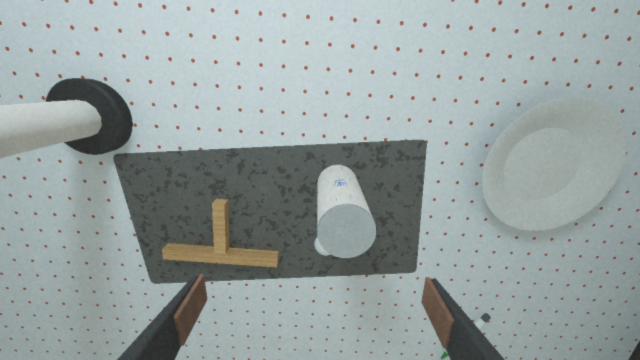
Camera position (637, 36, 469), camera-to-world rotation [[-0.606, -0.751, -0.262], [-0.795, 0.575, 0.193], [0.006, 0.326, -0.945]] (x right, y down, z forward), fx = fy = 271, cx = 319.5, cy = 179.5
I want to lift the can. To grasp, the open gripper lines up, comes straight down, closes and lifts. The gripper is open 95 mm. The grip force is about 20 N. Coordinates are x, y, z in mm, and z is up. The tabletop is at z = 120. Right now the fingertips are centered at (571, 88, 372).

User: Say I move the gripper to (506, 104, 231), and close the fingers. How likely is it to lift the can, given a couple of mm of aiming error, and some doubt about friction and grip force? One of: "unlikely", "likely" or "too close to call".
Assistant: too close to call

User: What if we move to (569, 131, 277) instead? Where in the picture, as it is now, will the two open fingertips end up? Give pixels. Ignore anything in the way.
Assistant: (216, 232) and (334, 234)

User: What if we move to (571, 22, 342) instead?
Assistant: (325, 177) and (517, 181)
